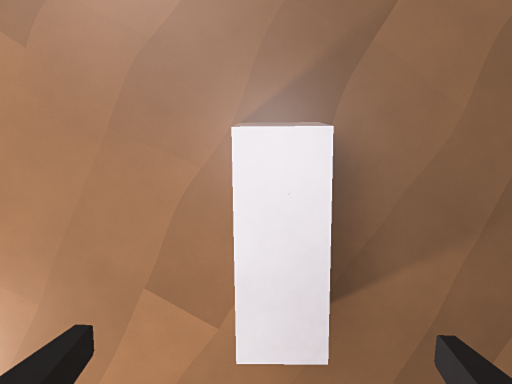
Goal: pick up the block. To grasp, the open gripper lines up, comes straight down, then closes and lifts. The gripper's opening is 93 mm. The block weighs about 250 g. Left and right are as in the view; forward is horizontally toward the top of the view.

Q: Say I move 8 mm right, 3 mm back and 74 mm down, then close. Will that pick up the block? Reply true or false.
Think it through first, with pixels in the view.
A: Open fingertips: (177, 257) and (390, 263)
Their height above the table: 62 mm
Way in: clear.
Between the pads: nothing. They close 5 mm short of it.
Answer: false

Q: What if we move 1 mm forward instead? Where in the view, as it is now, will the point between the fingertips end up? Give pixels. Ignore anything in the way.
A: (262, 340)

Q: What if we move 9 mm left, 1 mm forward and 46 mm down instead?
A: (239, 276)

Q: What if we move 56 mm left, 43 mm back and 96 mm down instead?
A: (154, 321)

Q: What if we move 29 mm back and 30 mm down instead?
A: (263, 375)

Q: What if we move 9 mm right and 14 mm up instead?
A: (297, 375)

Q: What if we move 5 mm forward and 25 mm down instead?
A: (263, 290)

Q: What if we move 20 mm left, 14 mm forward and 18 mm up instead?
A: (174, 327)
